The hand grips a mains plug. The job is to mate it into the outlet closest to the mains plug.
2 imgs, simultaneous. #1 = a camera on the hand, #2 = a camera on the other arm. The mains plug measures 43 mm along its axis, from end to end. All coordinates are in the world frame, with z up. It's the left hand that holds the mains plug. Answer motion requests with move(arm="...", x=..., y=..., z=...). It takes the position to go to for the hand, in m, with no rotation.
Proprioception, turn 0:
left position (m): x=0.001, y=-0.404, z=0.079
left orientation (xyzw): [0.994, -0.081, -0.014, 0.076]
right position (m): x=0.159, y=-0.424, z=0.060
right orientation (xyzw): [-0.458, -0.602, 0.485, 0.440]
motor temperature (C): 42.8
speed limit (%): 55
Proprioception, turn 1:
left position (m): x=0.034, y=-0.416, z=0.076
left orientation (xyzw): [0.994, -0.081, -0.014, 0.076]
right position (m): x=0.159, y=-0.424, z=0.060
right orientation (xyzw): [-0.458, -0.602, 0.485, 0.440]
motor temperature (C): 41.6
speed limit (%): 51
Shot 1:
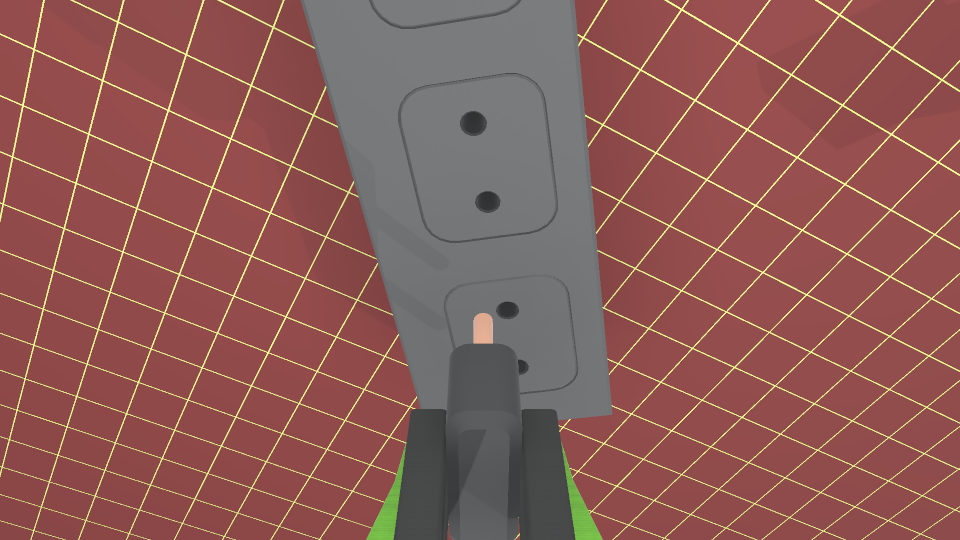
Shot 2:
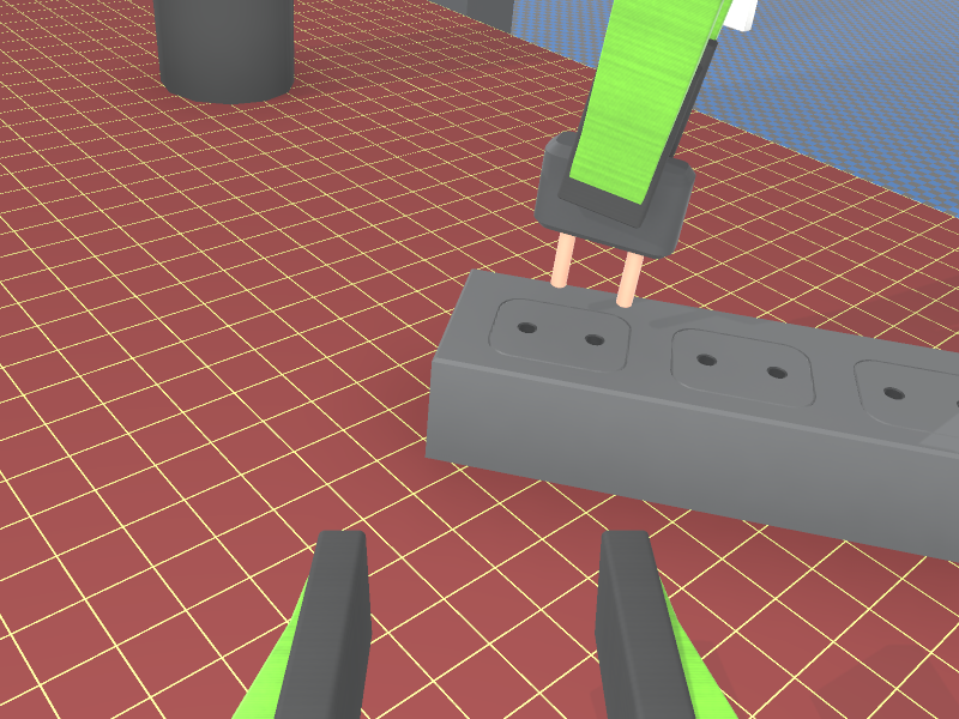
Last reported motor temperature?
41.6 C
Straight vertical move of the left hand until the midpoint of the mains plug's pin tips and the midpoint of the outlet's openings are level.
move(arm="left", x=0.034, y=-0.416, z=0.066)
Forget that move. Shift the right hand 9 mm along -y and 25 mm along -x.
move(arm="right", x=0.134, y=-0.433, z=0.060)
